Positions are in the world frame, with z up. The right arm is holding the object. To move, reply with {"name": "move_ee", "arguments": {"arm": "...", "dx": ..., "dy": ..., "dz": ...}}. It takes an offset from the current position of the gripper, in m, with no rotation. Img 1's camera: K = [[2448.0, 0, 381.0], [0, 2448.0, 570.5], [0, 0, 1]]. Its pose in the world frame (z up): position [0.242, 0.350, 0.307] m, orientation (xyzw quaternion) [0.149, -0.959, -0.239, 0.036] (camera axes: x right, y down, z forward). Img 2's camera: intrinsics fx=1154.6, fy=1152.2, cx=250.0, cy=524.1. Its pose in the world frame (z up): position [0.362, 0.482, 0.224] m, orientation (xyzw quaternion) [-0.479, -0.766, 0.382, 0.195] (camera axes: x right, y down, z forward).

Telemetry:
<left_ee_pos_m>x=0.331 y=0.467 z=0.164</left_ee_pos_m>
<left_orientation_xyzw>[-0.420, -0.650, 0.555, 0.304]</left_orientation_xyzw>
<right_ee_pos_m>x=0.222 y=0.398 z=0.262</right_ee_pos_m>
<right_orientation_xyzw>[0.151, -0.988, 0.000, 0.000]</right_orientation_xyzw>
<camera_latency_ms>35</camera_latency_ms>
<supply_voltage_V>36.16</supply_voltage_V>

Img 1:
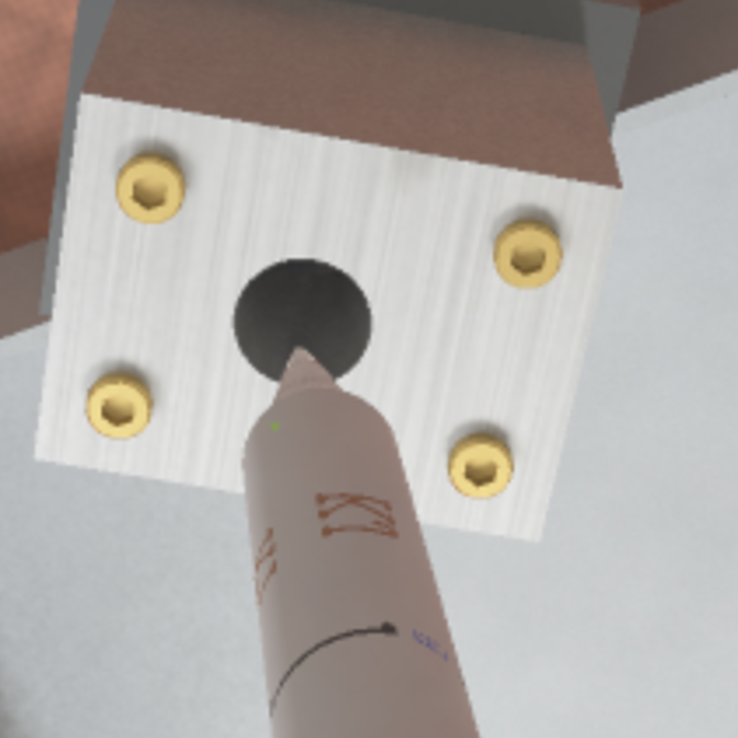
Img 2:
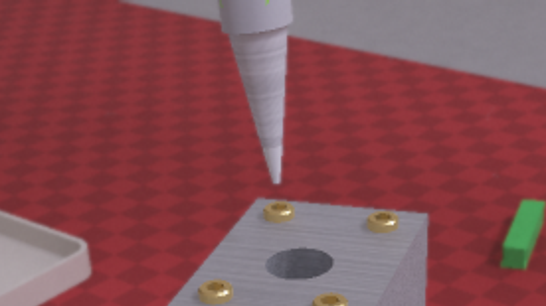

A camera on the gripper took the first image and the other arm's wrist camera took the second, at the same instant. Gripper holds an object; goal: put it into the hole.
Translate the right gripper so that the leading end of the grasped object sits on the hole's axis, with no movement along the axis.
{"name": "move_ee", "arguments": {"arm": "right", "dx": -0.001, "dy": 0.003, "dz": 0.000}}
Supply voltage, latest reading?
36.16 V
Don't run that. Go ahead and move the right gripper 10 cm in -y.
{"name": "move_ee", "arguments": {"arm": "right", "dx": 0.000, "dy": -0.100, "dz": 0.000}}
